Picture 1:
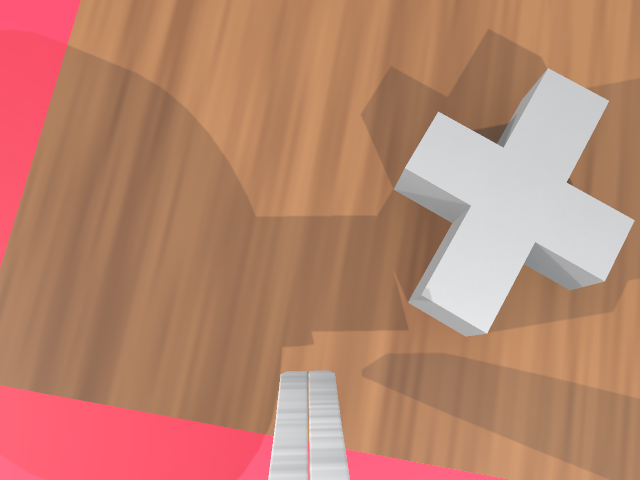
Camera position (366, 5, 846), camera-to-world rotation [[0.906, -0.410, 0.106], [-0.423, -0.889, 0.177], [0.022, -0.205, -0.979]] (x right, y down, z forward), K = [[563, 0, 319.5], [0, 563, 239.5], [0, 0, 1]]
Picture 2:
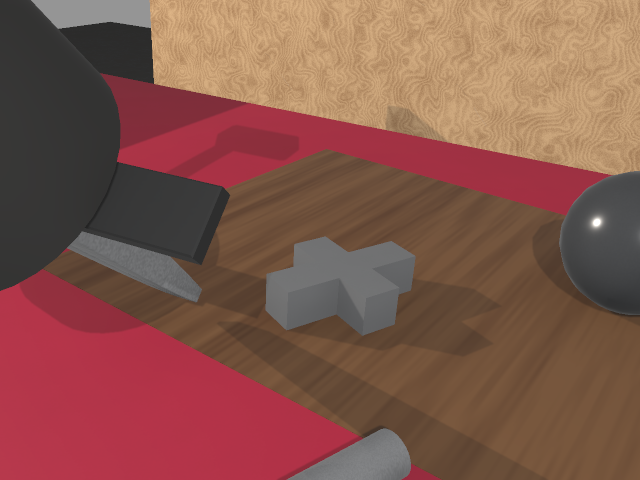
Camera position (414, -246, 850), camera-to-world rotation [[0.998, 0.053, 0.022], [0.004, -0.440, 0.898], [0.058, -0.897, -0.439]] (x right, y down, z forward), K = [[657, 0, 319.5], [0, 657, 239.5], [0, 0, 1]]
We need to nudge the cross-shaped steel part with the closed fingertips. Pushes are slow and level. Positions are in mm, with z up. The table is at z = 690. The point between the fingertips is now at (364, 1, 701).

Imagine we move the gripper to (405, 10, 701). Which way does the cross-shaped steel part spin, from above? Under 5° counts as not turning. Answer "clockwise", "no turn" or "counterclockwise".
no turn

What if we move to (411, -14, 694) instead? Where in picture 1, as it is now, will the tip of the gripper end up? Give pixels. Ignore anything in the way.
(489, 349)
